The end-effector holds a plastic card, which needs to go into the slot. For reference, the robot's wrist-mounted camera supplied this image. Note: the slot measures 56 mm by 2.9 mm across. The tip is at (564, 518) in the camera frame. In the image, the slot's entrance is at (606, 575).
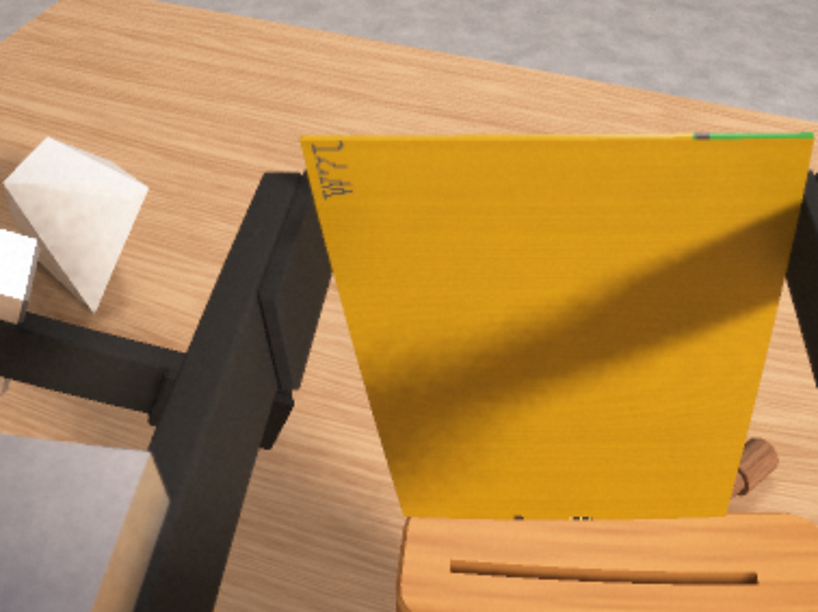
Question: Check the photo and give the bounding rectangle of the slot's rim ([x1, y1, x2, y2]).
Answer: [449, 559, 758, 585]
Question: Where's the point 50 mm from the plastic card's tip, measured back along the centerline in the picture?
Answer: (560, 344)
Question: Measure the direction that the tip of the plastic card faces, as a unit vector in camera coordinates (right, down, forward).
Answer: [0.01, 0.77, 0.64]
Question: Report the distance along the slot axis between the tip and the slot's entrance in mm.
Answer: 16.5 mm
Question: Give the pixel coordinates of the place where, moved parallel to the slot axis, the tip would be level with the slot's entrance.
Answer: (554, 571)
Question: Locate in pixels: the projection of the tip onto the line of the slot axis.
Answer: (620, 523)
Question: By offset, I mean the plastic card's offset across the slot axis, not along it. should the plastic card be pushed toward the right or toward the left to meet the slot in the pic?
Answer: toward the right
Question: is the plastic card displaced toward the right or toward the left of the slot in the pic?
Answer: toward the left
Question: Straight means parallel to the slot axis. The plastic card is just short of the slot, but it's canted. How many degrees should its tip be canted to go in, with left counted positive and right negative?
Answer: +5°
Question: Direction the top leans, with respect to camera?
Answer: Toward the camera.
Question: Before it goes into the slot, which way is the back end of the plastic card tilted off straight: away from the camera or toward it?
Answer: The back end is tilted 11° toward the camera.
